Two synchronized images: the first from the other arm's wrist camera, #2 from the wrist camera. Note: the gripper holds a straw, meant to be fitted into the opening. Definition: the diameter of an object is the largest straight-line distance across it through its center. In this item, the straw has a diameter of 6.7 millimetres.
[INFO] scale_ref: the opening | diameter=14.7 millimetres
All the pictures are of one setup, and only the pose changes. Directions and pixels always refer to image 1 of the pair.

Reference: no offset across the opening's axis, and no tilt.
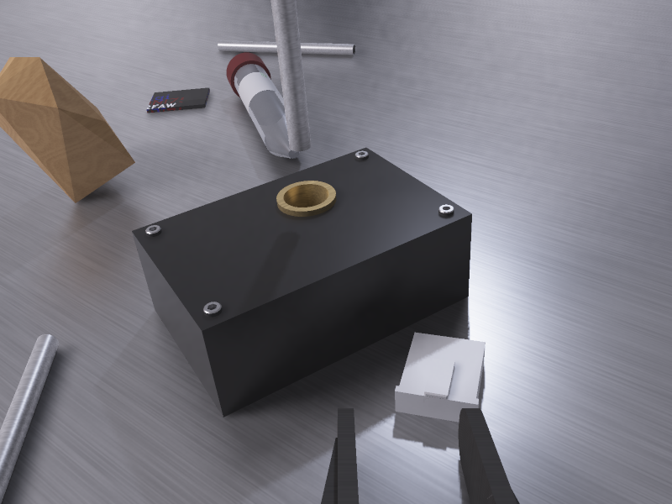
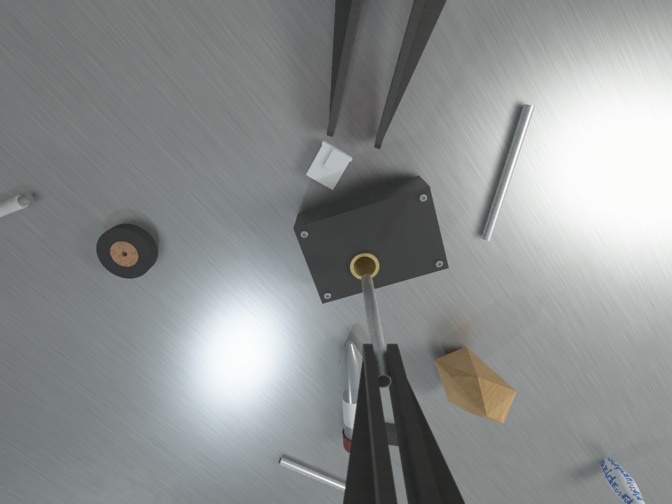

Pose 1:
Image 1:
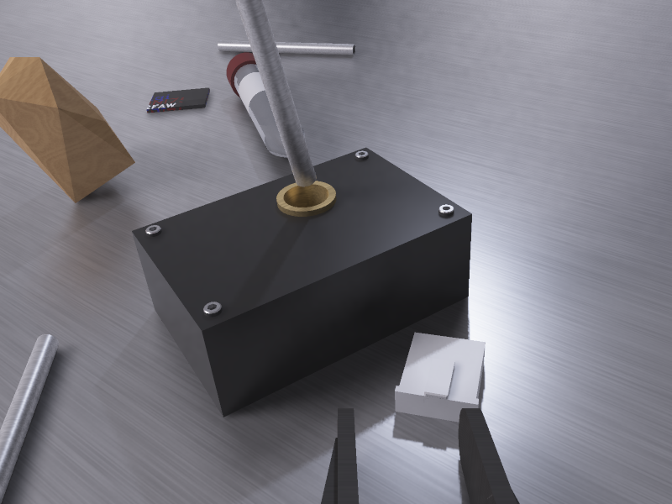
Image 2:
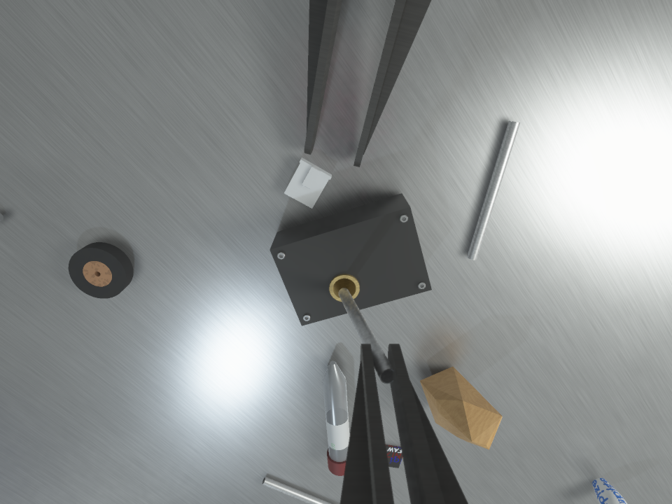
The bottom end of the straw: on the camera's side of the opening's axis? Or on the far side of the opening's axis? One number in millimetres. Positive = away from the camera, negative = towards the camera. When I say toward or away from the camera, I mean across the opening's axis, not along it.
0.1
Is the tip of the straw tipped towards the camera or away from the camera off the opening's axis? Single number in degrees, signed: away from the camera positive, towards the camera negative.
9
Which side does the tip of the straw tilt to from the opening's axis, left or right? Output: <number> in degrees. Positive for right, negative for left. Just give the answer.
9
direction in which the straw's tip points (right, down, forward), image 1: [0.22, 0.70, 0.68]

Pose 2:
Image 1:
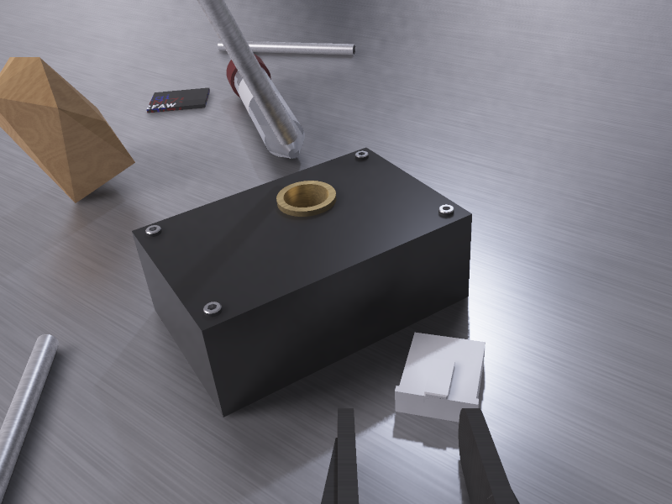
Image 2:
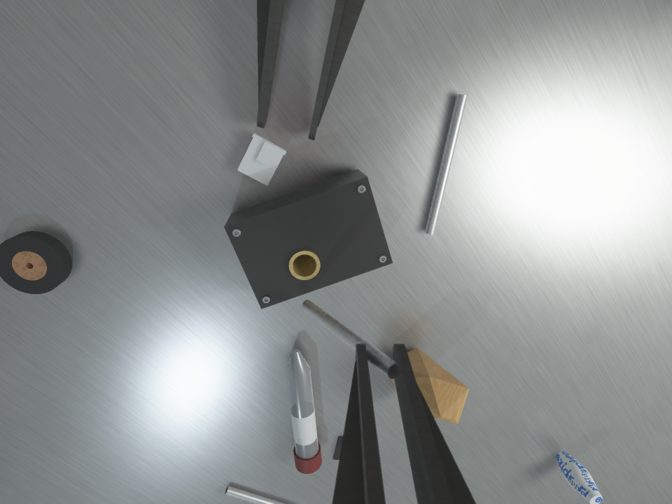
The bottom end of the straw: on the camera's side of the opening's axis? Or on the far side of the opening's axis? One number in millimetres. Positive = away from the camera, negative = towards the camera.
21.3
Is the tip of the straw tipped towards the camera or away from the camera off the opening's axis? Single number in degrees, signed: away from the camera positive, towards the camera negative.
11
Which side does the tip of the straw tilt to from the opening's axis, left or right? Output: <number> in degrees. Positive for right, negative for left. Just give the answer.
19
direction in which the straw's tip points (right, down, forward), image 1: [0.37, 0.62, 0.69]

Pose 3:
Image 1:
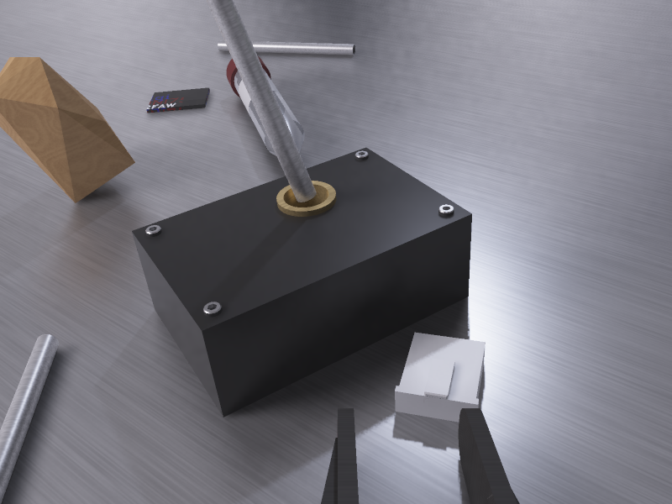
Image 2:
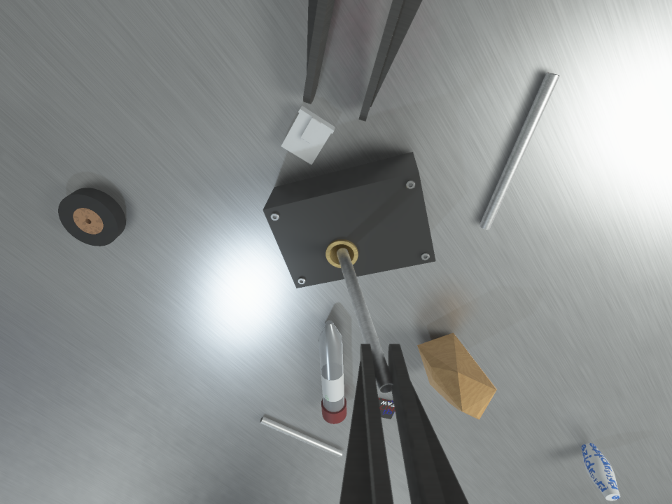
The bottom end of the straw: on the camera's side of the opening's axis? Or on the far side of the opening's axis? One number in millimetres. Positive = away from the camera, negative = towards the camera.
-2.2
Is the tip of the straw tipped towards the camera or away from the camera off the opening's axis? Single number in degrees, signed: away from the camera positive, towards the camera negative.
-3
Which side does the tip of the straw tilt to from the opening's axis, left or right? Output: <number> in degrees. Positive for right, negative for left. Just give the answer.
15
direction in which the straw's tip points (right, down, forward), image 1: [0.34, 0.78, 0.52]

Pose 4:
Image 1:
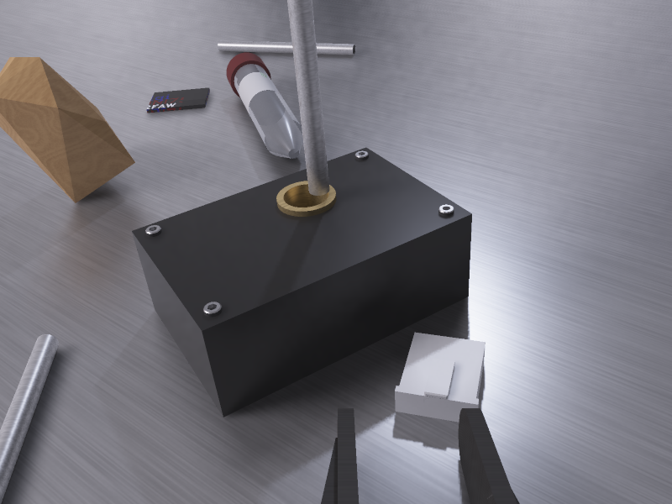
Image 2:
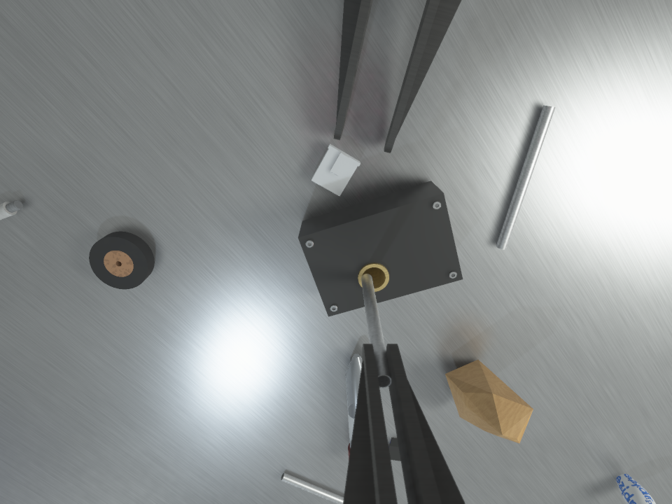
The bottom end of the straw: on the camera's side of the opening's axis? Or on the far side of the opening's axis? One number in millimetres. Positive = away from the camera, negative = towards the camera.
0.6
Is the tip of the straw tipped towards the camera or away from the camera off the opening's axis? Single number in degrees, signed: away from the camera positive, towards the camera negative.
0
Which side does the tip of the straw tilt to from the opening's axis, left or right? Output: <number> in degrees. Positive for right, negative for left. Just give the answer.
0
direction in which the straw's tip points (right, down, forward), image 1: [0.08, 0.82, 0.57]

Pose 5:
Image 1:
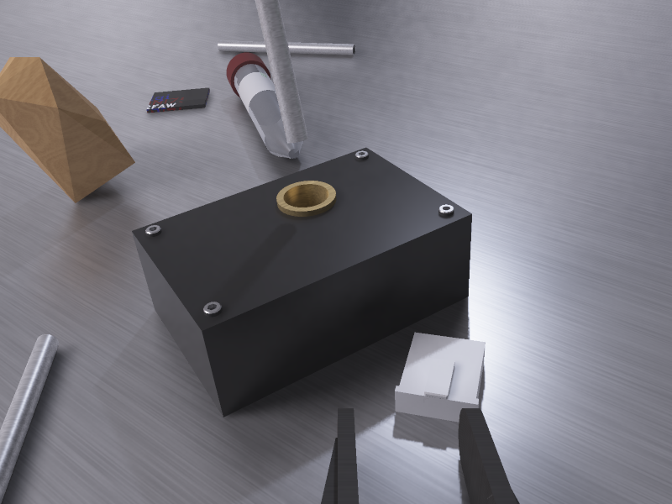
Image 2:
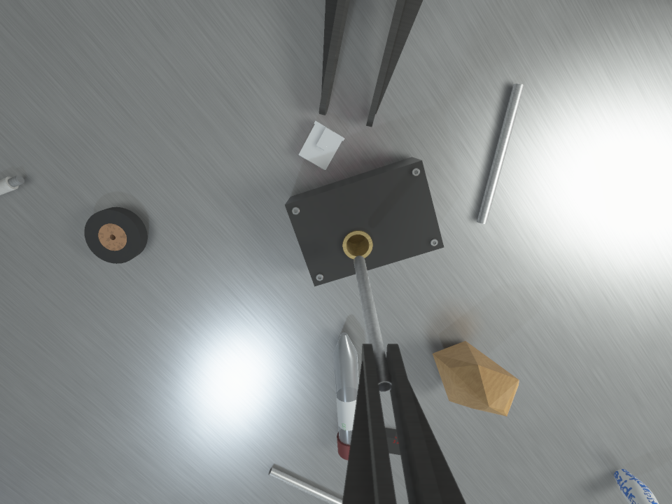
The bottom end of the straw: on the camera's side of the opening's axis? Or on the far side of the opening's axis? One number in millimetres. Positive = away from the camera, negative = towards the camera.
4.1
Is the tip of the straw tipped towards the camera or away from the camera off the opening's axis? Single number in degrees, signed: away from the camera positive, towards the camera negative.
-15
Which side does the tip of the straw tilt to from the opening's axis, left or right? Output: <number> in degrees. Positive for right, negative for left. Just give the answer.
6
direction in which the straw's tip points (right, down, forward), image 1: [0.20, 0.92, 0.34]
